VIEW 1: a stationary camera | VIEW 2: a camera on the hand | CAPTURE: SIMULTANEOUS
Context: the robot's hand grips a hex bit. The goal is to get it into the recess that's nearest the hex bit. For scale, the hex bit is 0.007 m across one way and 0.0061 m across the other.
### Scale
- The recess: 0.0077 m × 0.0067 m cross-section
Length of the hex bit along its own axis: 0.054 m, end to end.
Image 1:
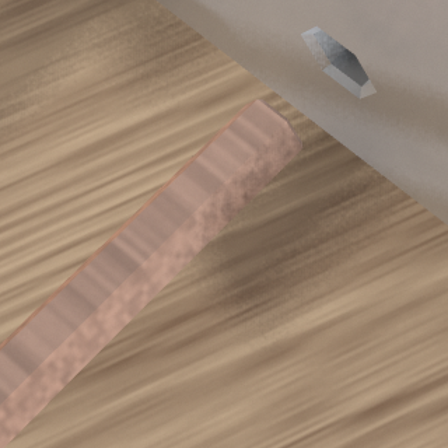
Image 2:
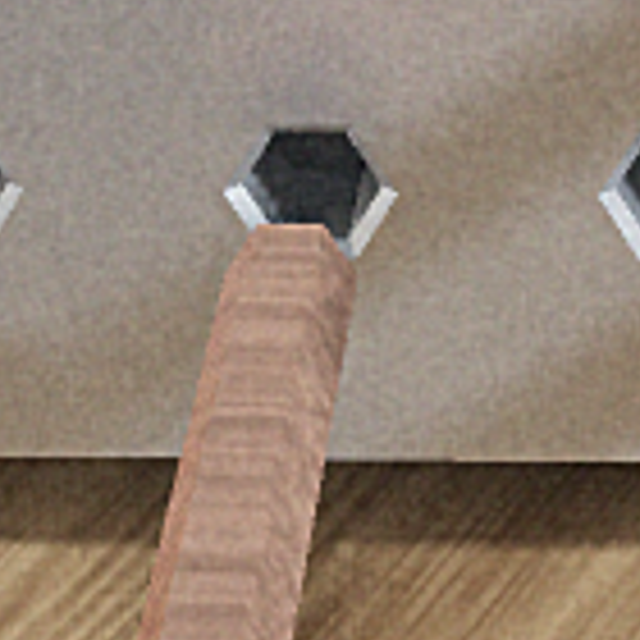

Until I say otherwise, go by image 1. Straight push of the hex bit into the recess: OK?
Yes. It's lined up and straight, so guide it straight in.
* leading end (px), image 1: (277, 122)
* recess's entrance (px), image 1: (338, 63)
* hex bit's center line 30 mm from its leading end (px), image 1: (40, 357)
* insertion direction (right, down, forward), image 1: [0.64, -0.66, 0.38]
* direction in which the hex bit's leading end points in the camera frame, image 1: [0.64, -0.66, 0.38]
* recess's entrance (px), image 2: (310, 192)
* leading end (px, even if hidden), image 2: (292, 270)
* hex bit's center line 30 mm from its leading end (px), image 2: (222, 600)
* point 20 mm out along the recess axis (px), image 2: (269, 387)
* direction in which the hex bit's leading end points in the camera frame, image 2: [-0.01, -0.41, 0.91]
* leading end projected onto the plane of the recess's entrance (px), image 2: (309, 195)
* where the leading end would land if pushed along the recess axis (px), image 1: (337, 63)
